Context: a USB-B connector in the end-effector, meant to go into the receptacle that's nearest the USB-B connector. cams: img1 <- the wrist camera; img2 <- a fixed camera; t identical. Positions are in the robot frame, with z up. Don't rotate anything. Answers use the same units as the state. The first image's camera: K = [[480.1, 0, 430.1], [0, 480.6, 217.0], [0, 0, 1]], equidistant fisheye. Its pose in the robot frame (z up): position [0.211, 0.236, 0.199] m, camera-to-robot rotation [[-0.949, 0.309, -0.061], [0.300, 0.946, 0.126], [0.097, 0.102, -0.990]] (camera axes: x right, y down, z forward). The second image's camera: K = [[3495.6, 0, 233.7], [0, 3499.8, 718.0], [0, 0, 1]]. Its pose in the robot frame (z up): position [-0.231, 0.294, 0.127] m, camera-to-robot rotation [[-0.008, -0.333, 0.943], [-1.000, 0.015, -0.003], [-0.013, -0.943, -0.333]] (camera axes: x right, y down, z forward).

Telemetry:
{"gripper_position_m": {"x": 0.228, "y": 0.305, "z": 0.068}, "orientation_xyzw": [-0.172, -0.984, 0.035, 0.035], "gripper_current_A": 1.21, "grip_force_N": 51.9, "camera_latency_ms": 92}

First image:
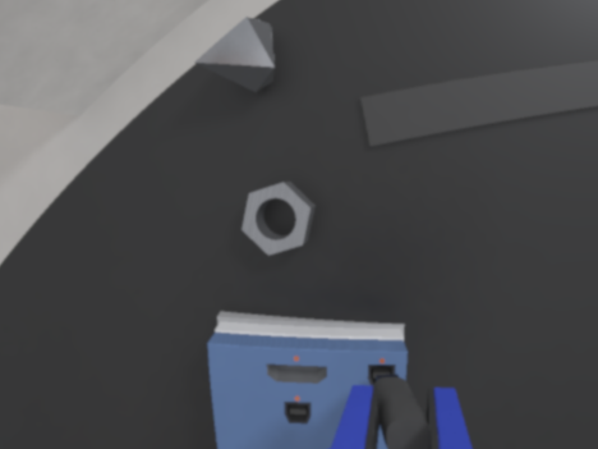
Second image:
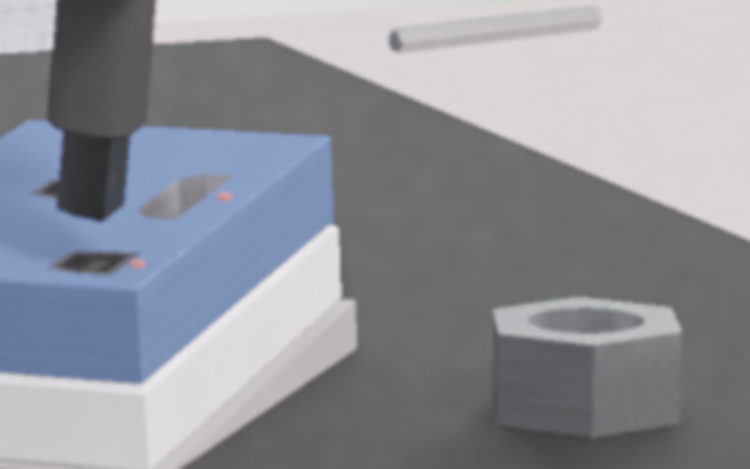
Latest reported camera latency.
92 ms

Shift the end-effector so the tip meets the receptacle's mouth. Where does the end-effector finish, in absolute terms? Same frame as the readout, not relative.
{"x": 0.230, "y": 0.305, "z": 0.060}

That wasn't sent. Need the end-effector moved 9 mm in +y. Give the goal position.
{"x": 0.228, "y": 0.314, "z": 0.068}
